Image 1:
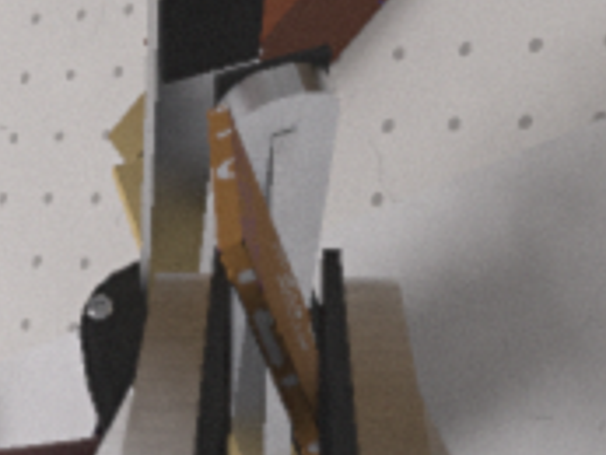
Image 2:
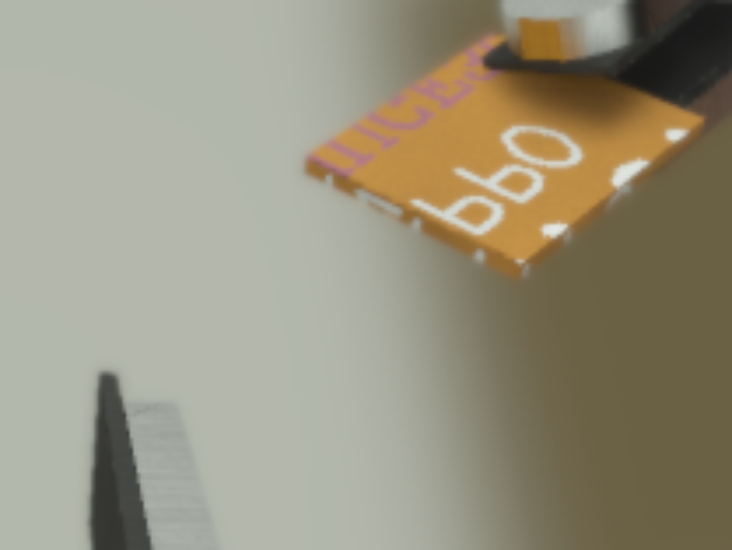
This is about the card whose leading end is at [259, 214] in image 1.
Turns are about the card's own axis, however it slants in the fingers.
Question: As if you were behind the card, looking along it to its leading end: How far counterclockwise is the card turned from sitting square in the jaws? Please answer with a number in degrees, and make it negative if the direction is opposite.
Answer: 21
